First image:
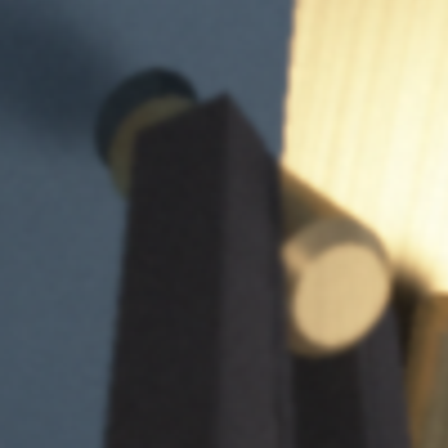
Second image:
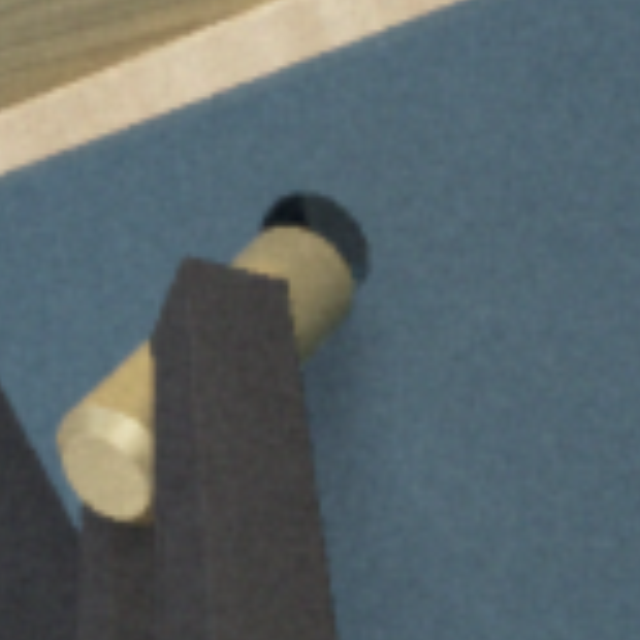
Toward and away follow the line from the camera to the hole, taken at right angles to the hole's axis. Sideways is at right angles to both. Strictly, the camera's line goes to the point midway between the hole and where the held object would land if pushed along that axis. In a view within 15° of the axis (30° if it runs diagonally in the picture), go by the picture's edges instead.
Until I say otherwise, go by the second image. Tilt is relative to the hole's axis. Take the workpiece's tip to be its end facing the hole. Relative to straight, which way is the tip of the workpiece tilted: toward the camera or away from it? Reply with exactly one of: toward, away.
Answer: toward

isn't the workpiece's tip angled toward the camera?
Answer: yes

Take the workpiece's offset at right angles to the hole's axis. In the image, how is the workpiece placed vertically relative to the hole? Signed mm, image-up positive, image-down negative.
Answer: -1 mm

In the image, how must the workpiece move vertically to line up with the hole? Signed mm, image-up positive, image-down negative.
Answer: +1 mm
